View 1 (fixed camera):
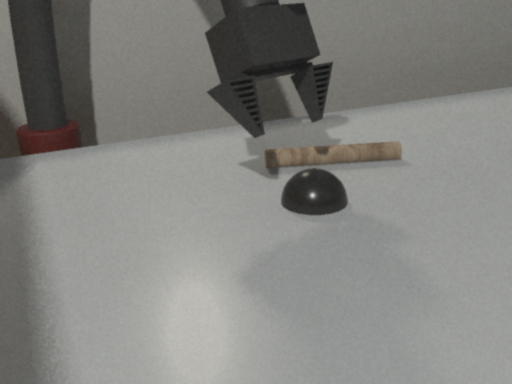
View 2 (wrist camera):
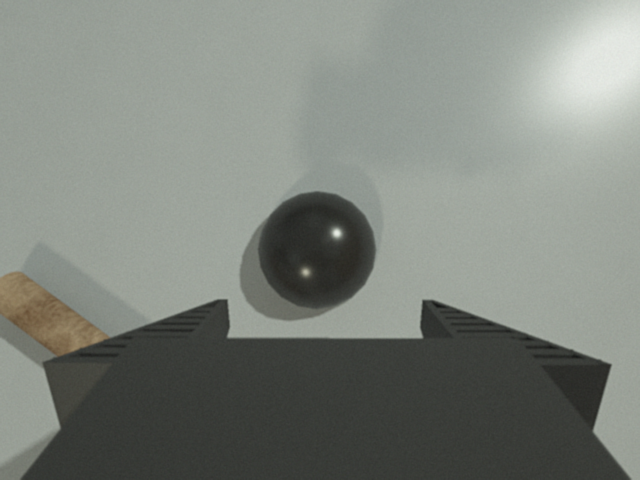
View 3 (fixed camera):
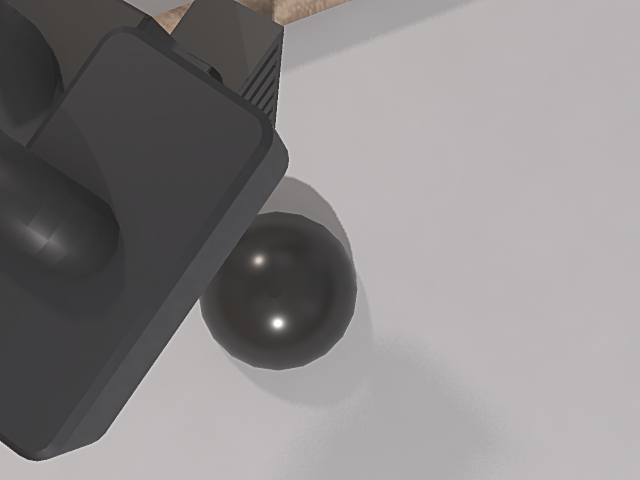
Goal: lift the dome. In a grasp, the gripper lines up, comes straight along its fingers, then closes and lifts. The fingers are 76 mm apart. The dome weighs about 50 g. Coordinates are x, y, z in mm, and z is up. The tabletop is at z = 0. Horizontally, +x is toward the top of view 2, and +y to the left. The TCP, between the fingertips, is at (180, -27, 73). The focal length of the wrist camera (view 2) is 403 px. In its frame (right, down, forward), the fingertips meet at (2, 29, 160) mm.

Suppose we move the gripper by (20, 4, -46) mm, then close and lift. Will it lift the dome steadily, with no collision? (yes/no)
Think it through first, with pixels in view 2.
Open fingertips: (243, 267) and (391, 267)
Their height above the table: 27 mm
Way in: clear.
The fingers overlap it by 5 mm from their tips.
They meet a corner or a slope.
That's too steep for friction to hold.
Answer: no
